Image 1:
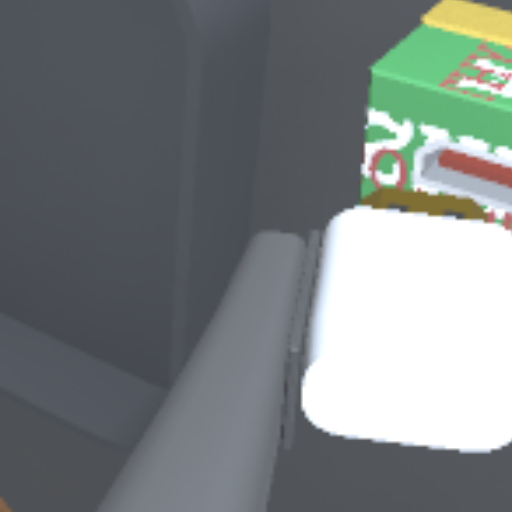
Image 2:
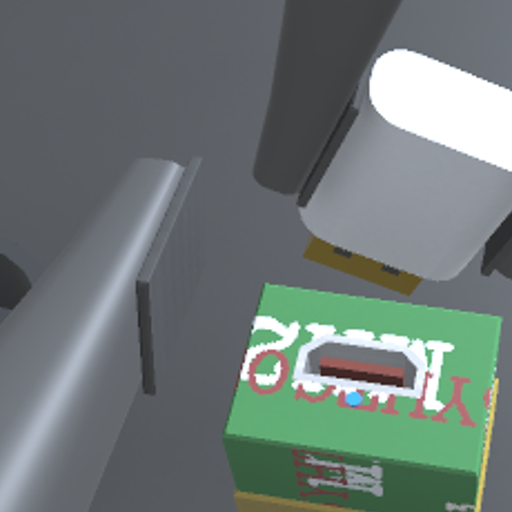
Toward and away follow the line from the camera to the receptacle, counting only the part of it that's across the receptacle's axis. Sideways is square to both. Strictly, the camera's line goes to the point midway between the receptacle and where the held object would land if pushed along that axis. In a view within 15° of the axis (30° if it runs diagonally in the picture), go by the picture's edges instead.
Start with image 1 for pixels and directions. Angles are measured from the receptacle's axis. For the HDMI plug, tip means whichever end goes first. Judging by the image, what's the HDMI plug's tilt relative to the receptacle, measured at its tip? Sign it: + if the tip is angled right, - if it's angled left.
-19°
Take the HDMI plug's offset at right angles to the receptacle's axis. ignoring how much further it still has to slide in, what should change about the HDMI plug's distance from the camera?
make it farther
